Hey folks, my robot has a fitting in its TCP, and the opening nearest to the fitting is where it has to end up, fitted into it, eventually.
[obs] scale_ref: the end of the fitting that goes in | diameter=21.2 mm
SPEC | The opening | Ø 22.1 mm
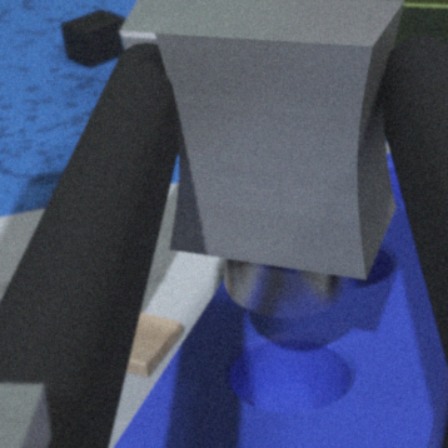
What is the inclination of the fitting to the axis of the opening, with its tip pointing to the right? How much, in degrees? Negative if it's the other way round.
-2
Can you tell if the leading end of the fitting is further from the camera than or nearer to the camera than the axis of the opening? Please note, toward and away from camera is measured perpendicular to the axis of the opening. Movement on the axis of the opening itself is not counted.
Nearer
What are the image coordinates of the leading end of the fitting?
(286, 285)
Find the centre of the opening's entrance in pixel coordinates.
(289, 370)
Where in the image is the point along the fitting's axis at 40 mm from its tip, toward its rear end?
(284, 64)
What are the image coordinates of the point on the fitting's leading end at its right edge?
(345, 285)
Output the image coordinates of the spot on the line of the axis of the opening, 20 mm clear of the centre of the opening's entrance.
(284, 275)
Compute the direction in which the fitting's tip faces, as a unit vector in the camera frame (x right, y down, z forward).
[0.06, 0.91, 0.40]
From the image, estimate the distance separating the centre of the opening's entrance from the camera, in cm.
18.0 cm
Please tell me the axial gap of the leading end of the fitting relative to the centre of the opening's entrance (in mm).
19.2 mm
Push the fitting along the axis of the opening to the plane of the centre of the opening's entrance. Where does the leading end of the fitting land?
(291, 377)
